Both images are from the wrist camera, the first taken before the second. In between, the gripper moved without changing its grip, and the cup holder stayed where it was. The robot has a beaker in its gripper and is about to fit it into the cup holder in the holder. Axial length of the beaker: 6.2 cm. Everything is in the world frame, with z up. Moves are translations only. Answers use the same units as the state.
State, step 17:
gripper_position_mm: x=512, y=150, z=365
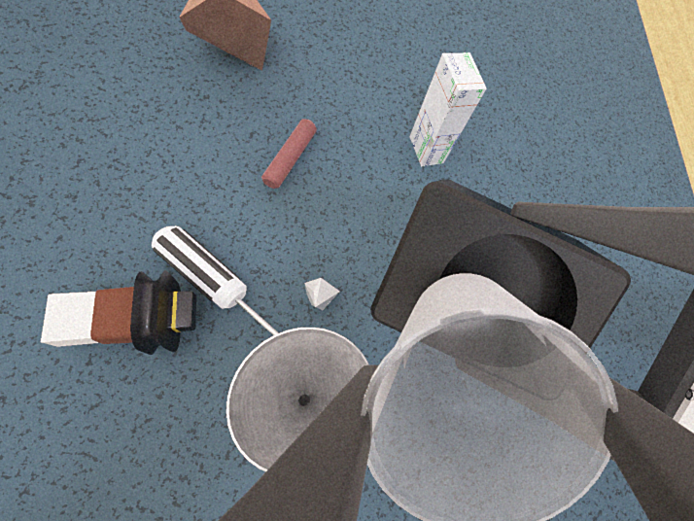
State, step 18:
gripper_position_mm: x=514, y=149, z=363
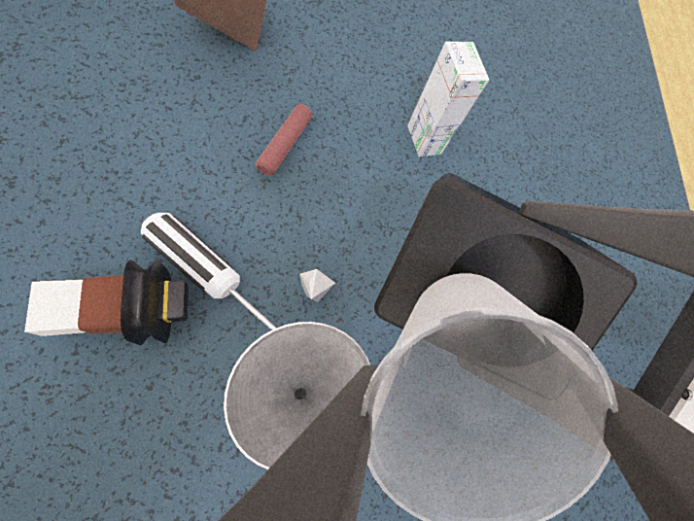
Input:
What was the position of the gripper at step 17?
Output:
x=512, y=150, z=365

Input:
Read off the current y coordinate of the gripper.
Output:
149 mm
